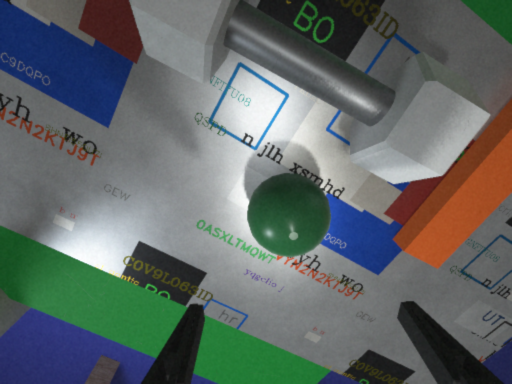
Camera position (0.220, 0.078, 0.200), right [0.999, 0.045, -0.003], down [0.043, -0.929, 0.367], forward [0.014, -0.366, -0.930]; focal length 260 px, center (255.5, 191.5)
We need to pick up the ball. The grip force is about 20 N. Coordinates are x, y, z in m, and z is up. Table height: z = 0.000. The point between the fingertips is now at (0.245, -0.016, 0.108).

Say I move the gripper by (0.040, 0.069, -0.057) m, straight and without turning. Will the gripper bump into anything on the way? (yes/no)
yes

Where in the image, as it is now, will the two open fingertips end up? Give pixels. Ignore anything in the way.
(289, 142) and (447, 139)

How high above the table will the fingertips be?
0.052 m
